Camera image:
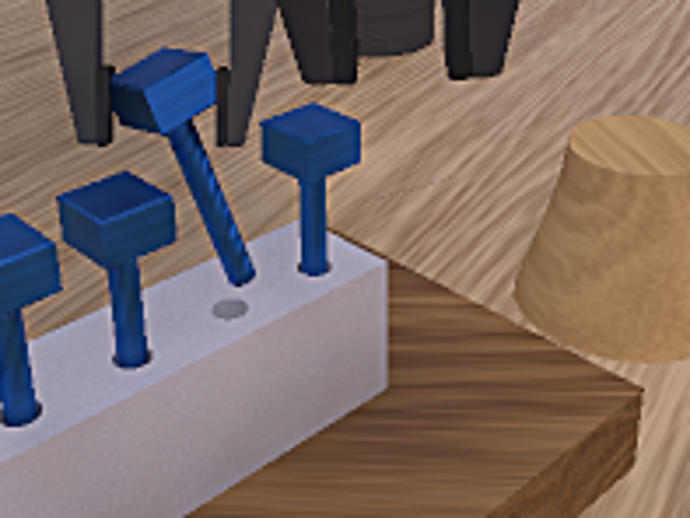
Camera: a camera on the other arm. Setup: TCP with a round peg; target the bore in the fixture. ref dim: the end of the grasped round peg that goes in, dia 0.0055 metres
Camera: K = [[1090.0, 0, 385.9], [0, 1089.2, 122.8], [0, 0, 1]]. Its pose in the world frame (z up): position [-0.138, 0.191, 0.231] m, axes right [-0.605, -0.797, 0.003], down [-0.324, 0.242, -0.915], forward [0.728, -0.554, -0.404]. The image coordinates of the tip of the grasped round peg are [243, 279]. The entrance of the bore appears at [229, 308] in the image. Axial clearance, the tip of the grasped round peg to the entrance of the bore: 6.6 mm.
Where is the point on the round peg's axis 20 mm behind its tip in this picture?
[206, 192]
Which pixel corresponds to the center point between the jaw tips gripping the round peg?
[163, 144]
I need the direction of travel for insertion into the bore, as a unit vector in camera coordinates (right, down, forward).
[0.00, 0.91, 0.40]
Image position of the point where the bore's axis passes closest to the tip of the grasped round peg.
[227, 279]
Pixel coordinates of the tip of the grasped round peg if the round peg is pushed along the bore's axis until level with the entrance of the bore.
[245, 308]
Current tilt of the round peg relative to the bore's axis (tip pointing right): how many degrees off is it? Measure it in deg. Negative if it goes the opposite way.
17
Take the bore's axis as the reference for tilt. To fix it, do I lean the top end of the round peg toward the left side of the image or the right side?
Right side
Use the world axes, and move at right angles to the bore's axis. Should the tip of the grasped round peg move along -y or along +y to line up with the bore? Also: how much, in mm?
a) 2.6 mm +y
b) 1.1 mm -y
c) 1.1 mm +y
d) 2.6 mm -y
a
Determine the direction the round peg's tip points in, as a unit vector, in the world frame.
[-0.16, -0.25, -0.96]
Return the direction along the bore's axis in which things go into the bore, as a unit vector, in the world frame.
[0.00, 0.00, -1.00]
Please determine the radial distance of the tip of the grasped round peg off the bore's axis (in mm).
3.0
